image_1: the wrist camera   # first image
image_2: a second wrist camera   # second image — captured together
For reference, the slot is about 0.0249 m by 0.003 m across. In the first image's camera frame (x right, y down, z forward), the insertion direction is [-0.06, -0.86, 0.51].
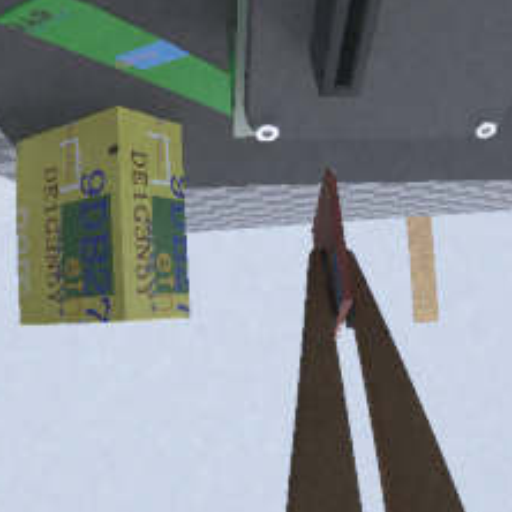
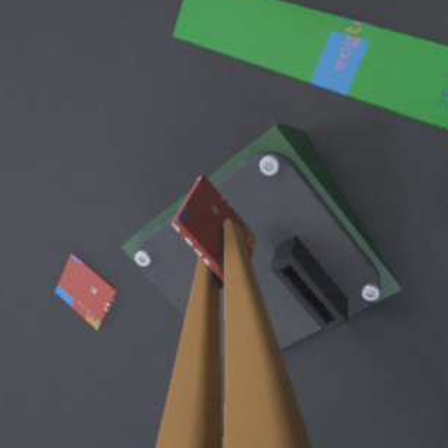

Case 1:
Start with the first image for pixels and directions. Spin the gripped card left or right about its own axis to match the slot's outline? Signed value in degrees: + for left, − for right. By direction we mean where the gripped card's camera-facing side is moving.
0
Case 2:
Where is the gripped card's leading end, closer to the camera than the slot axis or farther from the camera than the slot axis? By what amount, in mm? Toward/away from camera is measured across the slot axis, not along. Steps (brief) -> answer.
The first image: leading end at [322, 200], slot at [351, 41]
The second image: leading end at [228, 207], slot at [309, 296]
Let g be the gap along the axis, d the offset away from the first image's camera, and s the offset to the right in the first image
s ≈ -13.8 mm
In the first image it looks 32.9 mm out along the axis: 0.67 g + 0.74 d + 0.06 s = 32.9
In the second image it looks -22.8 mm out along the axis: 0.55 g - 0.45 d + 0.7 s = -22.8
Solving: g = 7.7 mm, d = 38.6 mm
Answer: Farther, 38.6 mm
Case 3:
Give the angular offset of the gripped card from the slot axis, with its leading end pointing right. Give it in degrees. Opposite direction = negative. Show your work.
Leading end at [322, 200]
30 mm back along its center line: [336, 318]
If it were straight, that would be at [343, 318]
The difference has a component of 6.9 px left
At about 4.79 px/mm, that's 6.9 / 4.79 = 1.4 mm
Its rear end leans asin(1.4 / 30) = 3° that way, so its leading end points right
Answer: 3
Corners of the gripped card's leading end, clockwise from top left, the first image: [325, 168], [334, 168], [319, 229], [311, 229]
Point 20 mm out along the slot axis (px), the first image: [374, 117]
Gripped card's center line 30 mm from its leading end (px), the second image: [209, 255]
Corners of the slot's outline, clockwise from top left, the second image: [282, 270], [290, 265], [336, 320], [328, 324]
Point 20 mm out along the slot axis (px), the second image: [305, 333]
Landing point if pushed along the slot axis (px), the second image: [233, 197]
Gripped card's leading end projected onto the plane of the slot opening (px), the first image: [317, 173]
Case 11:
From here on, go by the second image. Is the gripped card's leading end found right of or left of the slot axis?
Left
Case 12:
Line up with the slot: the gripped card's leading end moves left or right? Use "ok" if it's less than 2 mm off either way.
Right
